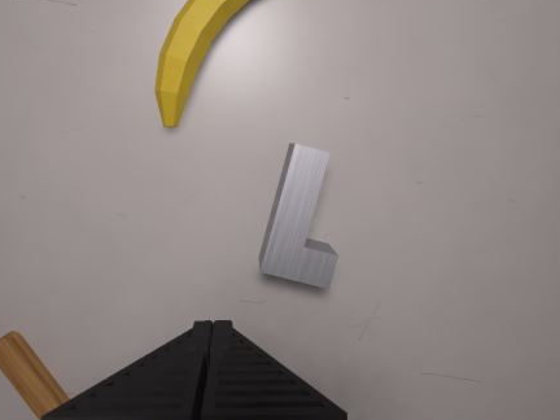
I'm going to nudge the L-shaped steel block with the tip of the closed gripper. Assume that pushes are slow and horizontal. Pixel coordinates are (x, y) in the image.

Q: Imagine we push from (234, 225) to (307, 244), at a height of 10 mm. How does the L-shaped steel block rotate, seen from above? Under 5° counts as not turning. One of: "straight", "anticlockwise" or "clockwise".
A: anticlockwise
